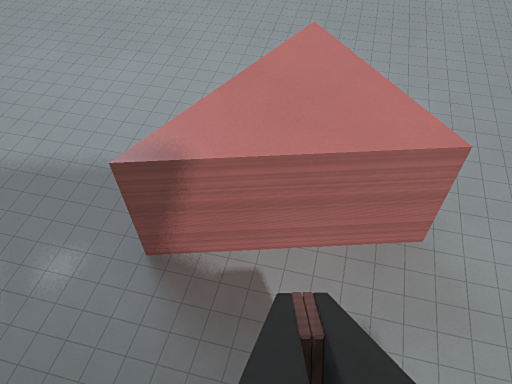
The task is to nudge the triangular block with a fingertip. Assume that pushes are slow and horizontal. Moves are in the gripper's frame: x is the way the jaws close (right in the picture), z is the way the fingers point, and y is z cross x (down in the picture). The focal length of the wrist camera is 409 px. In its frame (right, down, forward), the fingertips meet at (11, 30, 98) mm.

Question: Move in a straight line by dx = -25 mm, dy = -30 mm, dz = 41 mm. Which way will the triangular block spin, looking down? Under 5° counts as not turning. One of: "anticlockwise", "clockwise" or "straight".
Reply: clockwise
